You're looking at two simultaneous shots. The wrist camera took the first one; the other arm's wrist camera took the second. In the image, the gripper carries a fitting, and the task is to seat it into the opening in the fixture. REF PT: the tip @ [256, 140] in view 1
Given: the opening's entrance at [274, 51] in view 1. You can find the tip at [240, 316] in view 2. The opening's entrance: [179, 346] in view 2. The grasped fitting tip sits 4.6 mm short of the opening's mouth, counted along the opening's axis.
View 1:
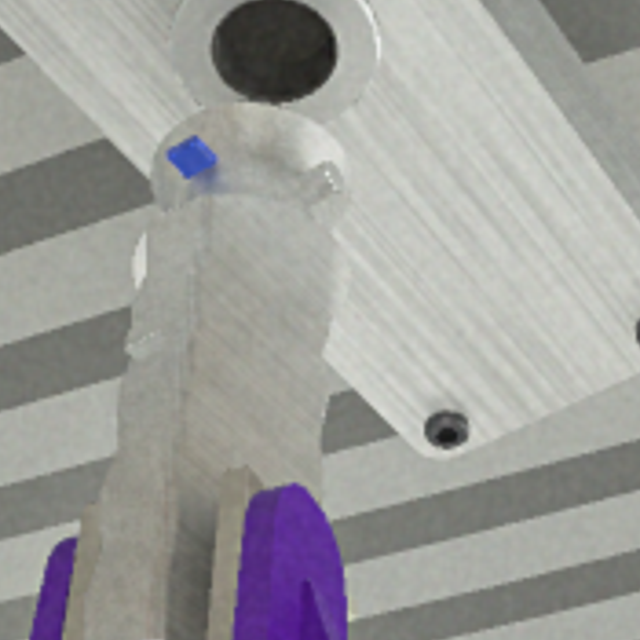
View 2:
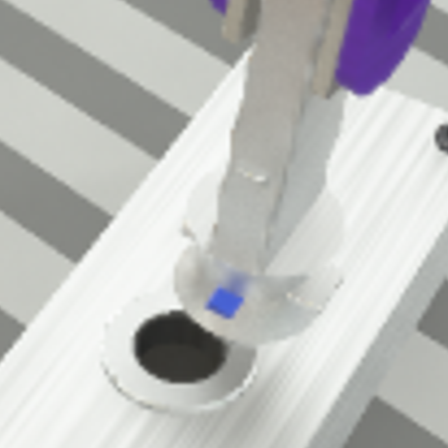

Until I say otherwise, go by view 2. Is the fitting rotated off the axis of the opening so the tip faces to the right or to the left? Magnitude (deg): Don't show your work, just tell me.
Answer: 3 degrees left
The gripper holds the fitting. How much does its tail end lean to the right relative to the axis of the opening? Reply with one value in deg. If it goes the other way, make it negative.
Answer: 3
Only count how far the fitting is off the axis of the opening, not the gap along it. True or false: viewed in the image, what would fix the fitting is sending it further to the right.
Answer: False
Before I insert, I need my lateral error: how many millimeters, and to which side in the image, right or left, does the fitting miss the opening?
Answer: 7.3 mm, right
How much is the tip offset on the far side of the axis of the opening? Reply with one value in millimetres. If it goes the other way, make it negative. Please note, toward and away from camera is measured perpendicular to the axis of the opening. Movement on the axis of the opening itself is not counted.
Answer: 2.7
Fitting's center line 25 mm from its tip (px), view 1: [235, 324]
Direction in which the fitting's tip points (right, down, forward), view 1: [0.00, -0.71, 0.70]
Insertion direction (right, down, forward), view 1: [-0.03, -0.68, 0.74]
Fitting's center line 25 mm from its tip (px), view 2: [275, 182]
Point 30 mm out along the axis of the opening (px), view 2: [199, 187]
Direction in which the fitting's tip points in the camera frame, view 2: [-0.07, 0.61, 0.79]
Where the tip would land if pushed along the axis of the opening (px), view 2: [237, 338]
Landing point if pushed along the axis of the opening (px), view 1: [258, 113]
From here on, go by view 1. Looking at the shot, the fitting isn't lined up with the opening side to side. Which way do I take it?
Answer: Right
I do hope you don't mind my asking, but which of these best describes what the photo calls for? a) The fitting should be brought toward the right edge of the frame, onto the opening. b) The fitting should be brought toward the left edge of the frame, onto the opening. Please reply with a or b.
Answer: a
